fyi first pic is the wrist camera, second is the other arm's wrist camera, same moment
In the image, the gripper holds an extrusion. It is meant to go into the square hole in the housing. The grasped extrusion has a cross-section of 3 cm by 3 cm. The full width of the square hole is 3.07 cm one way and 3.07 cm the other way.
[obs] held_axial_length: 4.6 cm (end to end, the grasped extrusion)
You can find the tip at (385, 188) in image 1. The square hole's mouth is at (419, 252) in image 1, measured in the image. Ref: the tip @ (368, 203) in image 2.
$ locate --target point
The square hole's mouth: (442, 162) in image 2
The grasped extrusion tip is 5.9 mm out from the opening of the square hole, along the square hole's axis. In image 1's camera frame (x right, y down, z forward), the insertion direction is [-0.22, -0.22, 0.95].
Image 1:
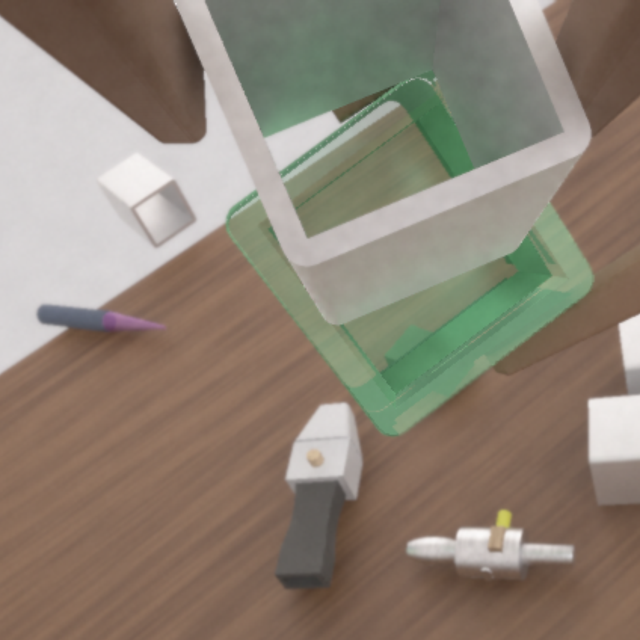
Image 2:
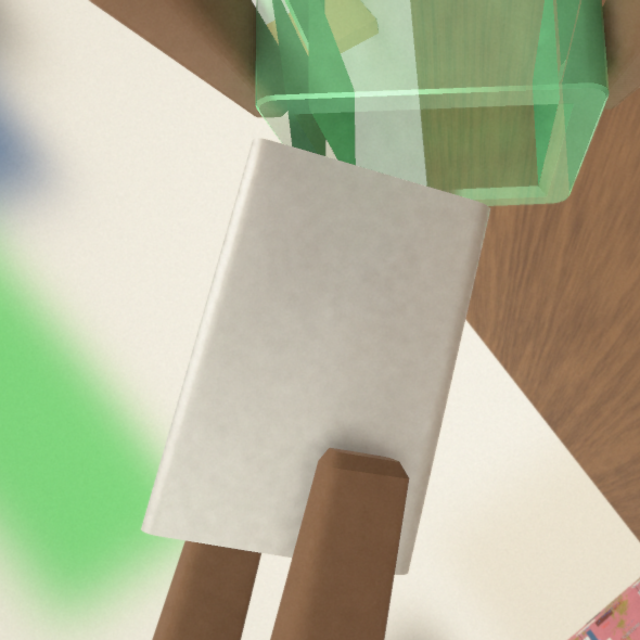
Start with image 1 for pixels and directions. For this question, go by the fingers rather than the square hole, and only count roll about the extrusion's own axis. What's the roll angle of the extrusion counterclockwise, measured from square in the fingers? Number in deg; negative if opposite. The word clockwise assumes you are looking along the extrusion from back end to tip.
21
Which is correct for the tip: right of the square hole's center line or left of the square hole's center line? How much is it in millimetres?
5.9 mm left
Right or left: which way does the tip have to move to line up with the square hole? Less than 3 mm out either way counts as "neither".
Right
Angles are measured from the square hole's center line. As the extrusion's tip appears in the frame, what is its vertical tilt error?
Tip tilted down
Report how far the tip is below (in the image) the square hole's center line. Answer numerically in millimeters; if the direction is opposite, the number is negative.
-8.9
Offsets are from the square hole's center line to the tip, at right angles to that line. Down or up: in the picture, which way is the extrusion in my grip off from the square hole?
up
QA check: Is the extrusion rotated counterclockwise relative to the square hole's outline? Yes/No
No
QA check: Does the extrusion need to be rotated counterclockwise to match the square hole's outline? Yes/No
Yes
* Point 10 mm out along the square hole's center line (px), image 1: (433, 254)
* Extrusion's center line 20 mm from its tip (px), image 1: (383, 143)
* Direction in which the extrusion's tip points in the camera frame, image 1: [-0.06, -0.01, 1.00]
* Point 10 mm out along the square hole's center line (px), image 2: (444, 229)
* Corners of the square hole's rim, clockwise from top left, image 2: (308, 119), (560, 109), (538, 194), (356, 201)
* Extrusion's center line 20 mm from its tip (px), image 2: (334, 339)
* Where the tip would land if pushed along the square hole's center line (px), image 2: (368, 164)
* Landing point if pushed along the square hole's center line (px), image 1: (378, 190)
